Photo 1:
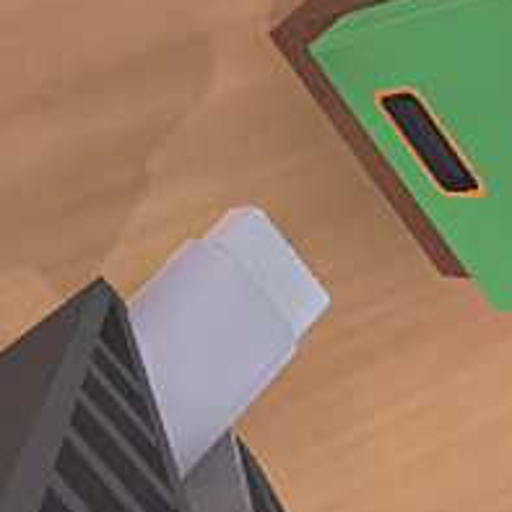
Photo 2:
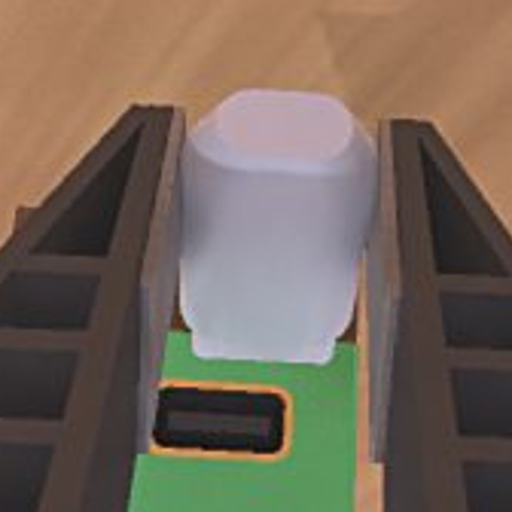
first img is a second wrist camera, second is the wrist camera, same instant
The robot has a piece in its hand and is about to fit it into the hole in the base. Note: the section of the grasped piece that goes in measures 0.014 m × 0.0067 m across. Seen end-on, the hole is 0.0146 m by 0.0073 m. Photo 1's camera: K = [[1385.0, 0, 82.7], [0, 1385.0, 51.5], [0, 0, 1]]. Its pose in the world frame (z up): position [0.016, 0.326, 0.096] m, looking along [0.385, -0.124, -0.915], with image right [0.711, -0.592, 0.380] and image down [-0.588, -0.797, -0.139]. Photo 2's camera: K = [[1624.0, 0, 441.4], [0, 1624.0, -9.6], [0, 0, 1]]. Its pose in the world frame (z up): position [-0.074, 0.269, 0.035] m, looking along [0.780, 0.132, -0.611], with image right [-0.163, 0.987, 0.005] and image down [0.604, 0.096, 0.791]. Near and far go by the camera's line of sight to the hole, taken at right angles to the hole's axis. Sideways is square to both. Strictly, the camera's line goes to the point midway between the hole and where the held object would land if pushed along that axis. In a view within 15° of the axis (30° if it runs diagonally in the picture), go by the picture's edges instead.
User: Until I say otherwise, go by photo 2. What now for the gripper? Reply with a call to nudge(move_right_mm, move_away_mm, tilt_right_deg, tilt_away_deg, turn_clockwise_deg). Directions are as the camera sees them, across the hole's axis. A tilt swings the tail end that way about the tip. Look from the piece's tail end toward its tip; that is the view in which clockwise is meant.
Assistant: nudge(-3.2, 0.2, 2, 1, 0)
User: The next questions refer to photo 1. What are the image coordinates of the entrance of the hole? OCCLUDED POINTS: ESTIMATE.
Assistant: x=429, y=142
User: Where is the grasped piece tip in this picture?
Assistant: x=280, y=254
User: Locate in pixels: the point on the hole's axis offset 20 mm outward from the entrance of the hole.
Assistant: x=319, y=252
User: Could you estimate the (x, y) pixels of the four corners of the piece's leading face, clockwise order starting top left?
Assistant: x=227, y=207, x=258, y=204, x=335, y=302, x=302, y=301
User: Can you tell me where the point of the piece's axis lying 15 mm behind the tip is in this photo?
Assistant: x=192, y=349
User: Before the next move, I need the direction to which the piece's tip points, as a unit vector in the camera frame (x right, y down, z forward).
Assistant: [0.68, -0.61, 0.40]
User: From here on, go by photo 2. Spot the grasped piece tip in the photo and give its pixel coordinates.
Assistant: x=264, y=330
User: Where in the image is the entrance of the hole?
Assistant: x=219, y=420
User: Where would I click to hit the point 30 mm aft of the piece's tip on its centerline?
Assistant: x=279, y=182
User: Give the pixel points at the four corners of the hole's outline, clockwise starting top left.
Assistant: x=157, y=385, x=286, y=393, x=283, y=455, x=150, y=447
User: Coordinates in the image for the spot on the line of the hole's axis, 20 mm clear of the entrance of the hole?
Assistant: x=230, y=342
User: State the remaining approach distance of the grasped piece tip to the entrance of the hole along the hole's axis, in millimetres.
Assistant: 24.1 mm
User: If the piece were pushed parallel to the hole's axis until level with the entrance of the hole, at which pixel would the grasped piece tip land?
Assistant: x=247, y=425
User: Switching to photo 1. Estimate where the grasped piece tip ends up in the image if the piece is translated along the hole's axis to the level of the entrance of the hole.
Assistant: x=416, y=121
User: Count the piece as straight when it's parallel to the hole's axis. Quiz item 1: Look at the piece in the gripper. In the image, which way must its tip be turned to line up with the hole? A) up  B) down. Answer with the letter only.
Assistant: B
